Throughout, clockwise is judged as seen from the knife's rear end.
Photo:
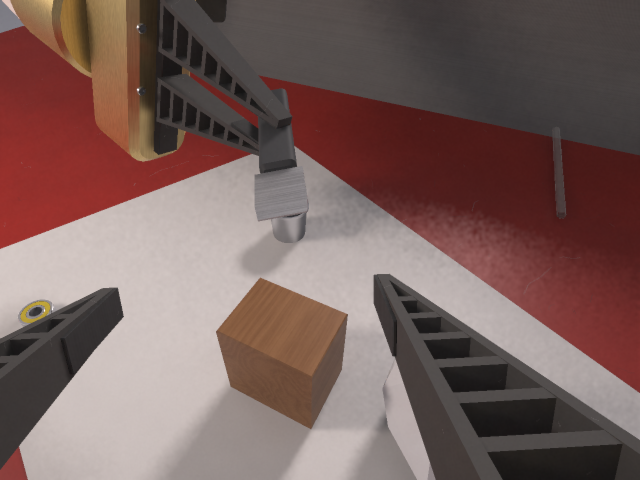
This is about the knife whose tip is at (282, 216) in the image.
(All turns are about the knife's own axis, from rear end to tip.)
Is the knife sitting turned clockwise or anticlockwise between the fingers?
Clockwise
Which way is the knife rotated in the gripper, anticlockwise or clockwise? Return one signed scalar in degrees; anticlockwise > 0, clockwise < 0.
-24
